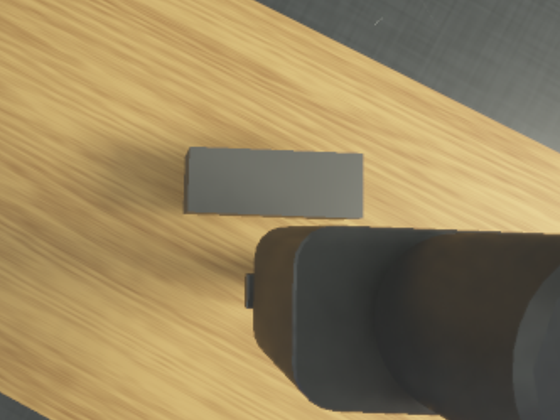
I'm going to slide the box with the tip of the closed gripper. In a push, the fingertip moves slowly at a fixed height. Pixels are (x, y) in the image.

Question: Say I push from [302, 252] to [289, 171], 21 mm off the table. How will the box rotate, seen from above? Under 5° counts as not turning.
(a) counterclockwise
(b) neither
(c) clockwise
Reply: a
